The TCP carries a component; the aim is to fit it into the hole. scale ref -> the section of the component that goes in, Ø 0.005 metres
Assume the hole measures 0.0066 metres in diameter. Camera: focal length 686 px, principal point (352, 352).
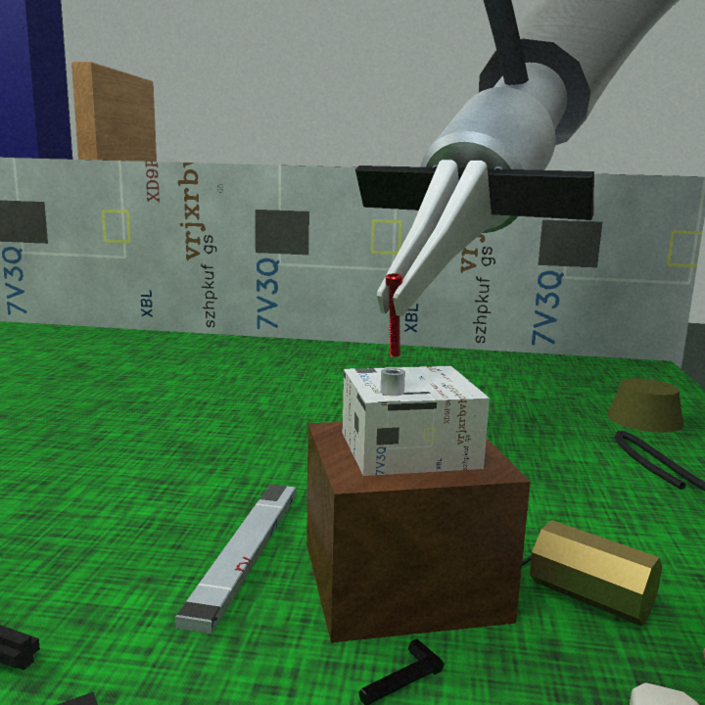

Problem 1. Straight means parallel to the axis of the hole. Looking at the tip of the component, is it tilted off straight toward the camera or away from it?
Away

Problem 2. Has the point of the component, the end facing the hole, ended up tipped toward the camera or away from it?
Away from it

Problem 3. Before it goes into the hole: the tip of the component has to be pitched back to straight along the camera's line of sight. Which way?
Toward the lens

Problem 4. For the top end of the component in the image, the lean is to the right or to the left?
left

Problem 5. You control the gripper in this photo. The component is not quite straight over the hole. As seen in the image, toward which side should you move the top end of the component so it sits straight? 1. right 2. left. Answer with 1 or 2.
1

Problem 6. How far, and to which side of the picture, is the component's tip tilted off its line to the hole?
3.0° to the right
